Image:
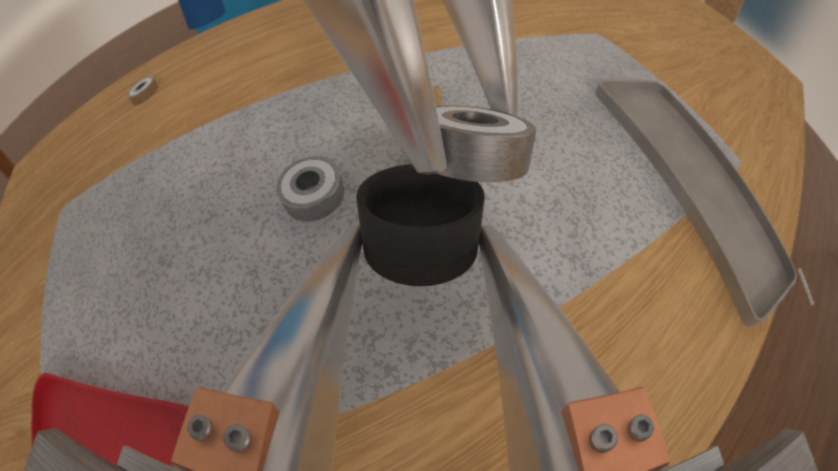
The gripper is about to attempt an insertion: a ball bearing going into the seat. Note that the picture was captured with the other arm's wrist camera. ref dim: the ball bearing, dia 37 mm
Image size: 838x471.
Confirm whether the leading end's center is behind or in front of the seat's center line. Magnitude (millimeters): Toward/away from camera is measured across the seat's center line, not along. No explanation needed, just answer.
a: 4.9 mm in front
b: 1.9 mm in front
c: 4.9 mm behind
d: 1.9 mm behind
d

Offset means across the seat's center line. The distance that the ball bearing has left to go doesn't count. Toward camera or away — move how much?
1.9 mm toward the camera.

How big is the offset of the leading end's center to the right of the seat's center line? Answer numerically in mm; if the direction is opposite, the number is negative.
15.6

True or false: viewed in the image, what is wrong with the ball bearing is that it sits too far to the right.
True

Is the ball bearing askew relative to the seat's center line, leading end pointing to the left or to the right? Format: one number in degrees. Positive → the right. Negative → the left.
-3

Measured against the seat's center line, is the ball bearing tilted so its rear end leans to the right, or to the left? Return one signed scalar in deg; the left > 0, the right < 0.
-3

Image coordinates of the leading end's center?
x=470, y=157

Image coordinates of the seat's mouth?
x=420, y=190

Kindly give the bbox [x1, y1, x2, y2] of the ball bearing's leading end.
[411, 139, 528, 182]

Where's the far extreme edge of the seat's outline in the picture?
x=424, y=166

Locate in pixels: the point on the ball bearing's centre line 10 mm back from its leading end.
x=474, y=126

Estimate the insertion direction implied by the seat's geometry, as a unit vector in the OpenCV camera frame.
[0.00, 0.81, 0.59]

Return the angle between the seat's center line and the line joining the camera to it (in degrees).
60

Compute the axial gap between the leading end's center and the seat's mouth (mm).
11.9

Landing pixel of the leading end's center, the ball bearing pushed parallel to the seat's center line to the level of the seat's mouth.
x=468, y=190

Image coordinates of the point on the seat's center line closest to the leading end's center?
x=420, y=157
